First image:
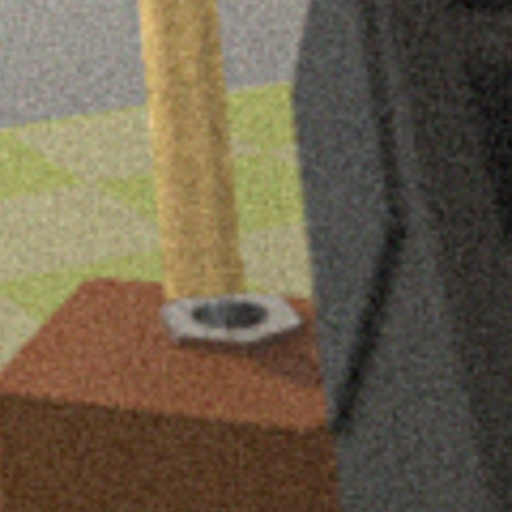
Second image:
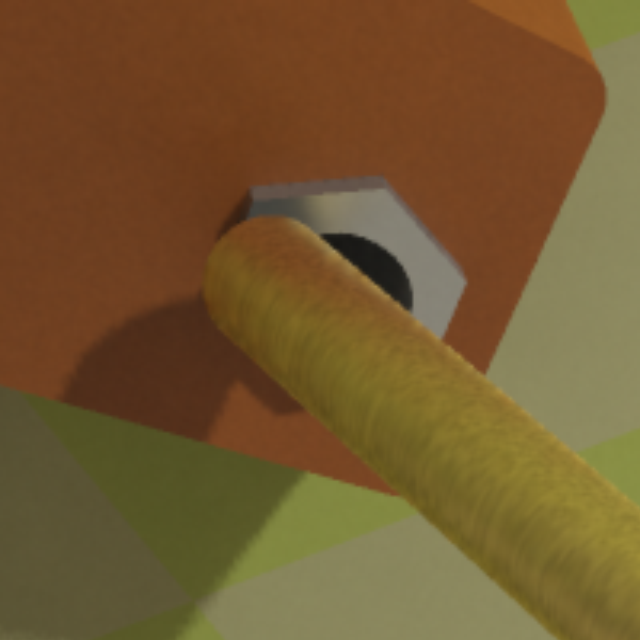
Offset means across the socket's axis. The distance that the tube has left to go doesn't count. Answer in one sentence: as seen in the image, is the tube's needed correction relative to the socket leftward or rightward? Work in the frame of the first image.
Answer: Its needed correction is rightward.

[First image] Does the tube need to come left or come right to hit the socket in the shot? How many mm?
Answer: Right, 3.7 mm

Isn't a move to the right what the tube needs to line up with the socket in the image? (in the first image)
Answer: Yes

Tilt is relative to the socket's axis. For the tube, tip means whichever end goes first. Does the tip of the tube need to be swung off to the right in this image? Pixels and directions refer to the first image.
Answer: No.

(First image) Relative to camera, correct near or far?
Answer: Far

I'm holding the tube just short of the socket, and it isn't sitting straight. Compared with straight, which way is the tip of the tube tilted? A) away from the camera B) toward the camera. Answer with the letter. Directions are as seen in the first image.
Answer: B
